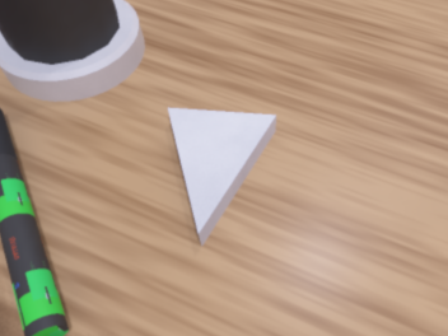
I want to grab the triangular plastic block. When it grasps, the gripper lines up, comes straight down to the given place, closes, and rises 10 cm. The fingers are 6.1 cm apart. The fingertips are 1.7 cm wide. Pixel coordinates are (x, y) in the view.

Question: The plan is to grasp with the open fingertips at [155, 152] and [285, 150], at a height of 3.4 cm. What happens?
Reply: The fingers miss it, and close on air.
